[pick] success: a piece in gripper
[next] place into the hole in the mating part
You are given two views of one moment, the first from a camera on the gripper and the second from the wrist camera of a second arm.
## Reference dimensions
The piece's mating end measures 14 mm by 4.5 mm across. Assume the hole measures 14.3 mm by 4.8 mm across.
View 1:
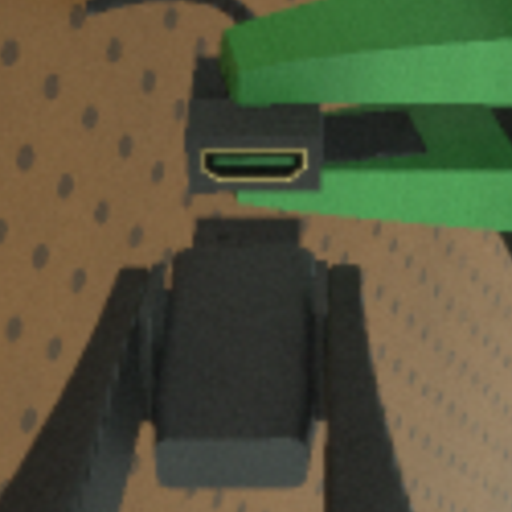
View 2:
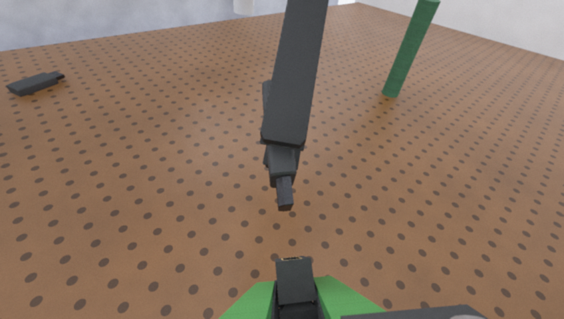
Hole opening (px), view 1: (253,165)
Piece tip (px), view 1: (248,229)
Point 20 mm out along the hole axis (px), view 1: (246,252)
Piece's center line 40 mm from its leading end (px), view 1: (232,443)
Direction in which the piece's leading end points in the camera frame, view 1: [0.00, -0.61, 0.79]
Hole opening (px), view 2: (290,258)
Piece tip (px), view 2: (285,208)
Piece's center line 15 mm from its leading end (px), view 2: (280,164)
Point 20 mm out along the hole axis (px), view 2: (283,193)
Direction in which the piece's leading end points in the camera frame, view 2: [0.10, 0.94, -0.33]
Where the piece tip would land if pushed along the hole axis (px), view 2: (290,258)
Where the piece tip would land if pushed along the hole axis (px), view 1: (253,165)
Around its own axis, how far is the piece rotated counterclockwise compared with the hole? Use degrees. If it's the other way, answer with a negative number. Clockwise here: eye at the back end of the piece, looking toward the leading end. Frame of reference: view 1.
0
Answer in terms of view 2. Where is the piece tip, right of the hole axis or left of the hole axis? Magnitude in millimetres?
0 mm
